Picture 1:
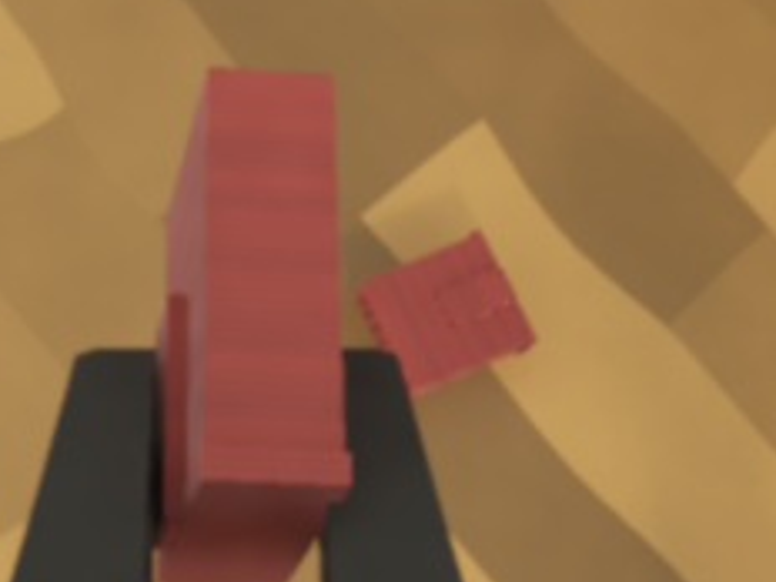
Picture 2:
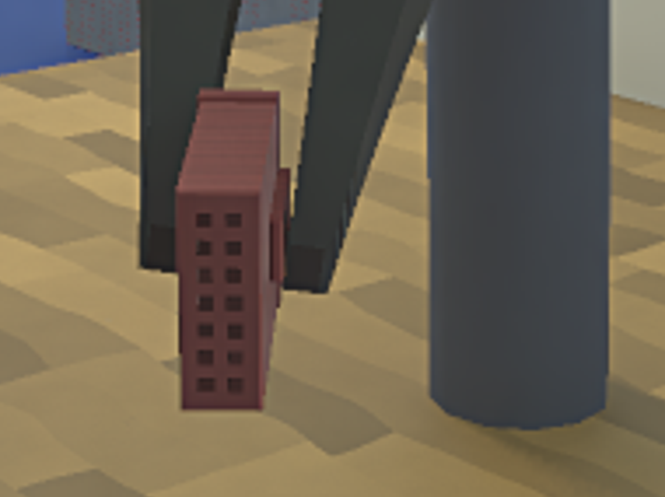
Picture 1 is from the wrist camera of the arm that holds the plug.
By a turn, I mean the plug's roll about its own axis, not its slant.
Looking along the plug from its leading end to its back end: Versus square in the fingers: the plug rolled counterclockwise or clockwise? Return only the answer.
counterclockwise
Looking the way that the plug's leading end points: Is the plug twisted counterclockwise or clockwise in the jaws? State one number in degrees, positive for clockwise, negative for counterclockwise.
+8
